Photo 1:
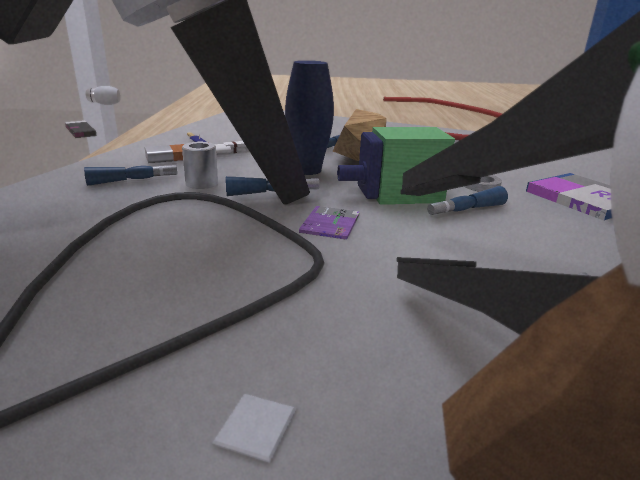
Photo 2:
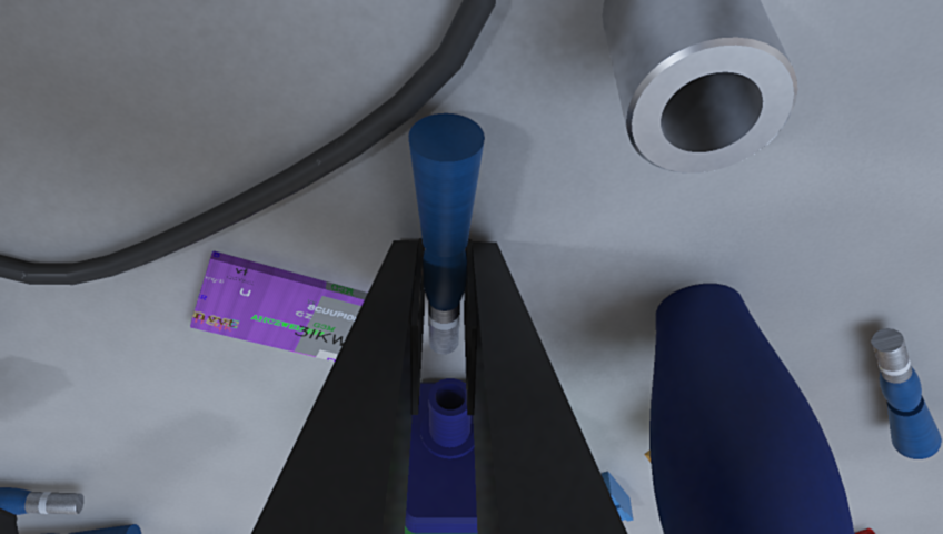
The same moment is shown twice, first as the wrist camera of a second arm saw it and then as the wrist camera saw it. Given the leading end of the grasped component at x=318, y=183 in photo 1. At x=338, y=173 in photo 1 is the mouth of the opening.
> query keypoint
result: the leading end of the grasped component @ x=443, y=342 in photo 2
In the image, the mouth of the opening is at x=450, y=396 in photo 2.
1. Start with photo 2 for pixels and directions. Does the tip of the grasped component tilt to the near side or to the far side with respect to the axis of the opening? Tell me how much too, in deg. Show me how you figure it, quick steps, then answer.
If it were straight, the grasped component would be seen about 35° from end-on
It's seen about 35° from end-on
Its back end leans 35 - 35 = 0°
So: 0°

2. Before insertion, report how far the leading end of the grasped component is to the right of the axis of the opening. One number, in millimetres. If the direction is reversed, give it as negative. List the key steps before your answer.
Tip at x=443, y=342, opening at x=450, y=396
Gap along the axis ≈ 11.4 mm
Pushed straight in, it lands at x=443, y=373
Its miss has a component of 7.0 px left
Scale that way ≈ 4.81 px/mm
Offset = 7.0 / 4.81 = 1.5 mm
So: -1.5

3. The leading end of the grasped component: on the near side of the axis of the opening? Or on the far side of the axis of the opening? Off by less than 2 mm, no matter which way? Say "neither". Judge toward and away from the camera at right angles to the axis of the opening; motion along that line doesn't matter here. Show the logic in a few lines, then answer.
Photo 2: tip at x=443, y=342, opening at x=450, y=396
Photo 1: tip at x=318, y=183, opening at x=338, y=173
Let g be the gap along the axis, d the offset away from photo 2's camera, and s the offset to the right in photo 2
s ≈ -1.4 mm
In photo 2 it looks 10.6 mm out along the axis: 0.51 g + 0.86 d + 0.01 s = 10.6
In photo 1 it looks 11.2 mm out along the axis: 0.98 g + 0.06 d + 0.18 s = 11.2
Solving: g = 11.3 mm, d = 5.6 mm
So: Far side
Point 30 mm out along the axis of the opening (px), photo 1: x=285, y=174
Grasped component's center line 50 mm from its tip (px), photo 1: x=228, y=186
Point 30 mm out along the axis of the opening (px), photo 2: x=451, y=308
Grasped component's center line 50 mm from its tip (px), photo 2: x=446, y=144
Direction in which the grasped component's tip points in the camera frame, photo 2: [-0.03, 0.64, 0.77]
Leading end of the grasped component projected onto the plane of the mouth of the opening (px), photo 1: x=338, y=183
